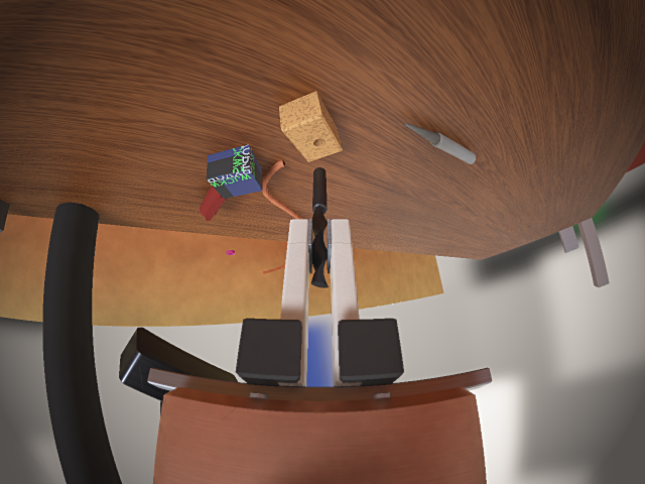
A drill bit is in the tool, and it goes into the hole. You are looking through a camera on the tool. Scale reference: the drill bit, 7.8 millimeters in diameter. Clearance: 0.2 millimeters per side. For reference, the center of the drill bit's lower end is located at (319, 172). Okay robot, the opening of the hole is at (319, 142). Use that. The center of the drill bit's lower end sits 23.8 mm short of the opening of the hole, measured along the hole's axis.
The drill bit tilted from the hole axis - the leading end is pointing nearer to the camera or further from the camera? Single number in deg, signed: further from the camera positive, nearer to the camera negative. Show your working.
If it were straight, the drill bit would be seen about 58° from end-on
It's seen about 33° from end-on
Its rear end leans 58 - 33 = 25° nearer to the camera, so its leading end points further from the camera
Answer: 25

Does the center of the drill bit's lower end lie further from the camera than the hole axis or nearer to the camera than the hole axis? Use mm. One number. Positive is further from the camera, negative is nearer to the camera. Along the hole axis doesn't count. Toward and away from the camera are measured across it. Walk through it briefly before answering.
Leading end at (319, 172), hole at (319, 142)
Gap along the axis ≈ 23.8 mm
Pushed straight in, it lands at (314, 142)
Its miss has a component of 0.9 px nearer to the camera
Scale that way ≈ 0.91 px/mm
Offset = 0.9 / 0.91 = 1.0 mm
Answer: -1.0

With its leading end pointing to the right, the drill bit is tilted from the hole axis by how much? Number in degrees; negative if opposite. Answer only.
5

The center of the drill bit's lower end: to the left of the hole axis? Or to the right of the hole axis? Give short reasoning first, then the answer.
Leading end at (319, 172), hole at (319, 142)
Gap along the axis ≈ 23.8 mm
Pushed straight in, it lands at (314, 142)
Its miss has a component of 5.0 px to the left
Scale that way ≈ 1.5 px/mm
Offset = 5.0 / 1.5 = 3.3 mm
Answer: Left
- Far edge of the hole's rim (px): (320, 146)
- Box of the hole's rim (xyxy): [313, 138, 325, 146]
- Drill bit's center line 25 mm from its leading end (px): (319, 196)
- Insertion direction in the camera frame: [-0.15, -0.94, 0.29]
